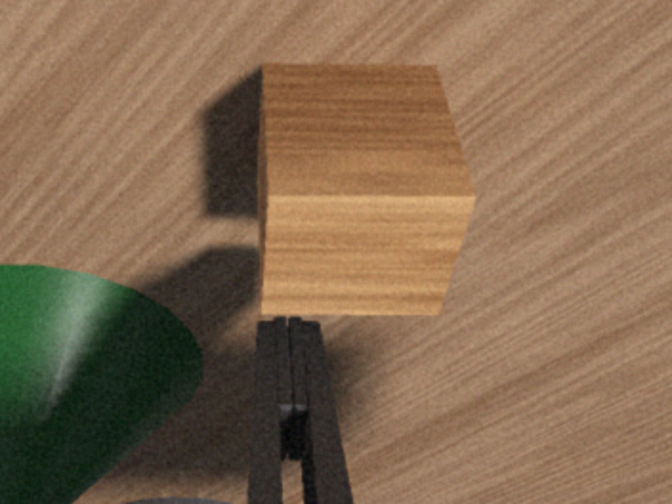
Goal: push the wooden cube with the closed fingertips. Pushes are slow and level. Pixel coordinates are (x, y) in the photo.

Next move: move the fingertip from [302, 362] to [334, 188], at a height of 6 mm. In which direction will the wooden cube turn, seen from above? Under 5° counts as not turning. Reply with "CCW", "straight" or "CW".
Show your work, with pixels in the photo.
In the photo, it goes mostly up.
The center of mass is at [349, 187]. Projected to the push's height, it's at [344, 152].
The push's line passes through the center of mass.
Pushing up, through the center of mass, slides it with almost no turn.
Answer: straight
